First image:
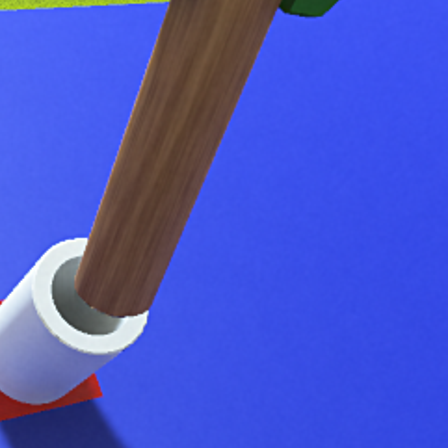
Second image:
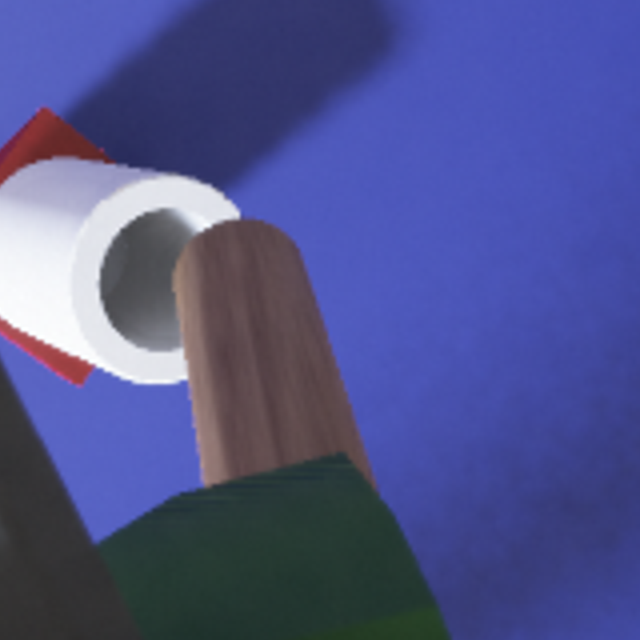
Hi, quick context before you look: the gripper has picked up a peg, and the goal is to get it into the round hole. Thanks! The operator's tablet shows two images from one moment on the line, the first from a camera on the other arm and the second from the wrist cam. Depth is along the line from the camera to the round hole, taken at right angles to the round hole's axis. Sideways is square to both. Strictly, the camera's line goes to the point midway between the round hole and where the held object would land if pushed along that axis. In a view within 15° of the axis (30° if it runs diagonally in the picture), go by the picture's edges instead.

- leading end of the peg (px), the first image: (111, 295)
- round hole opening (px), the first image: (92, 295)
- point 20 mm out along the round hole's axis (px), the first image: (135, 253)
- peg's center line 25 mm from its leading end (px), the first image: (153, 186)
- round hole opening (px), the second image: (166, 280)
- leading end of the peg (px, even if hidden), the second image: (239, 273)
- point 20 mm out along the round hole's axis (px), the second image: (240, 303)
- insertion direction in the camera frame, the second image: [-0.48, -0.13, 0.87]
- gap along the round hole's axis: 10.9 mm
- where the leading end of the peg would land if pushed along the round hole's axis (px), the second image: (199, 263)
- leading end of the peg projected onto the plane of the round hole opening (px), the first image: (88, 315)
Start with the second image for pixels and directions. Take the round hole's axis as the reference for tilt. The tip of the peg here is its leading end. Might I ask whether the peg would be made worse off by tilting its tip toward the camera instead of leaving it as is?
No
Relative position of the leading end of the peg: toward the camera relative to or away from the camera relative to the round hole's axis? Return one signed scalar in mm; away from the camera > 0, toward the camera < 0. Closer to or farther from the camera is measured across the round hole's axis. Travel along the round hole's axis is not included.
3.7
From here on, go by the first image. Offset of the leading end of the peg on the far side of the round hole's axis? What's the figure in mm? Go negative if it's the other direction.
-4.0
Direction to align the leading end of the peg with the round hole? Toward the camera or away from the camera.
away
